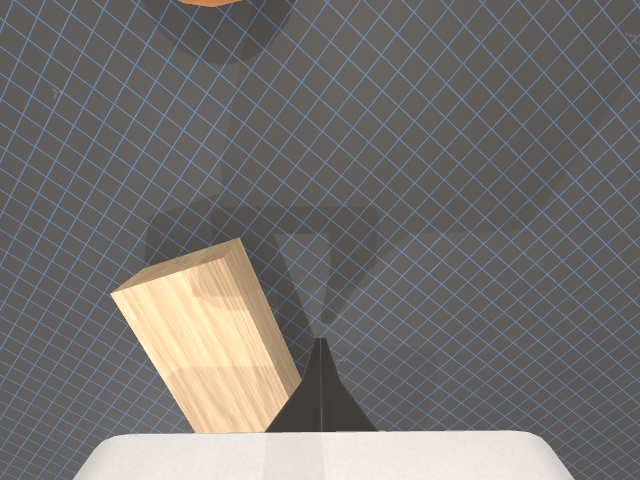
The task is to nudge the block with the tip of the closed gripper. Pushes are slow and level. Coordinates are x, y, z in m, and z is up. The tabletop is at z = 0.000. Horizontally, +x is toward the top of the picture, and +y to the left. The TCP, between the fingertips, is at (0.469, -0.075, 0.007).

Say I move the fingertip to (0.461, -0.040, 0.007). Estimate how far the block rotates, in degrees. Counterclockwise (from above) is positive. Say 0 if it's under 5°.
0

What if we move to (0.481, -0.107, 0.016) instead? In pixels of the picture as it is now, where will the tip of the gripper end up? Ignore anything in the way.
(393, 330)

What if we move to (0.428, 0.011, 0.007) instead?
(159, 406)

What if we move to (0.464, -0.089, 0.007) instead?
(350, 348)
